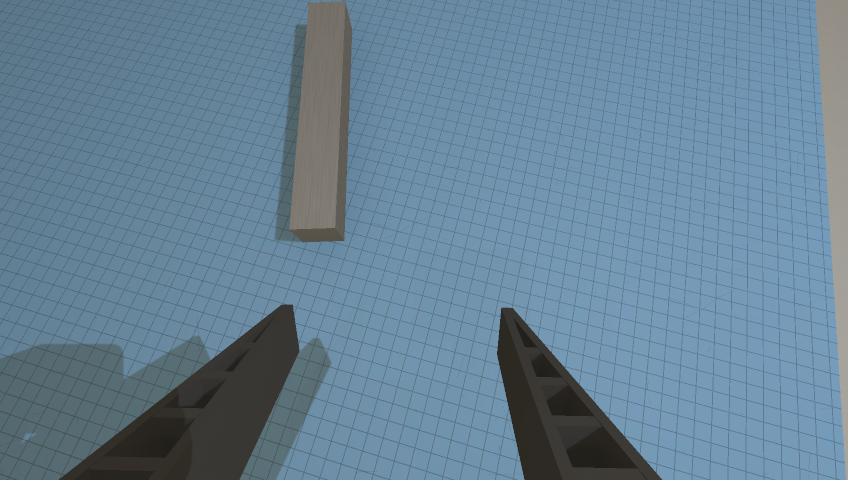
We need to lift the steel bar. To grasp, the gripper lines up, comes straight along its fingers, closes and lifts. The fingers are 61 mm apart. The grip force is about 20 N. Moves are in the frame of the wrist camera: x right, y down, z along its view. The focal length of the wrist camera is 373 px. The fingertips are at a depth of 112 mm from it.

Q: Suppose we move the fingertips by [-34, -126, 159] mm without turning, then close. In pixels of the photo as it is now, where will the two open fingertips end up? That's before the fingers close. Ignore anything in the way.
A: [324, 104] and [407, 104]

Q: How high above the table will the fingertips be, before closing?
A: 12 mm

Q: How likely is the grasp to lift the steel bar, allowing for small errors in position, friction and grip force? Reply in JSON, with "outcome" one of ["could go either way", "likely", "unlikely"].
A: {"outcome": "unlikely"}

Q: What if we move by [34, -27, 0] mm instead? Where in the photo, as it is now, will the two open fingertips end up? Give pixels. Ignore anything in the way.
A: [408, 238] and [612, 240]

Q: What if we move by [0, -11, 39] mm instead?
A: [329, 279] and [479, 281]
